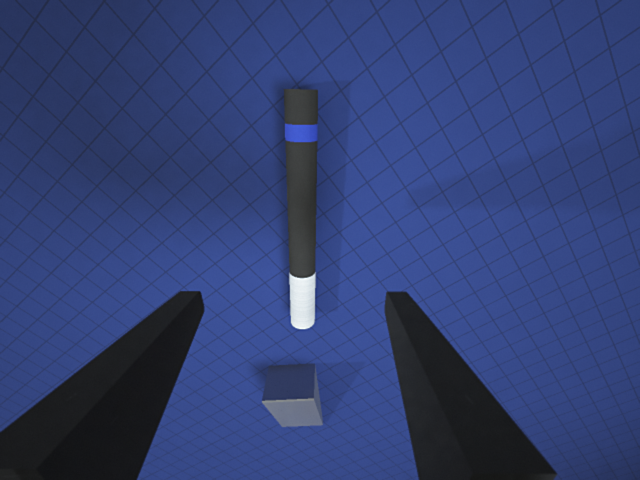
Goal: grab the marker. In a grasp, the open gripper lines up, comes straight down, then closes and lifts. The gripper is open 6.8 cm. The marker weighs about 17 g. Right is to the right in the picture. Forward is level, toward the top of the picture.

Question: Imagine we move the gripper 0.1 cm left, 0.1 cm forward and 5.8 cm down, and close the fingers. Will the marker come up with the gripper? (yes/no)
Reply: no

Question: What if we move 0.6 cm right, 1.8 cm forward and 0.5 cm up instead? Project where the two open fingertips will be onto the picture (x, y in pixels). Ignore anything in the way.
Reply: (207, 267) and (412, 267)

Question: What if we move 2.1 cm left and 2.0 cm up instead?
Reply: (112, 339) and (328, 340)
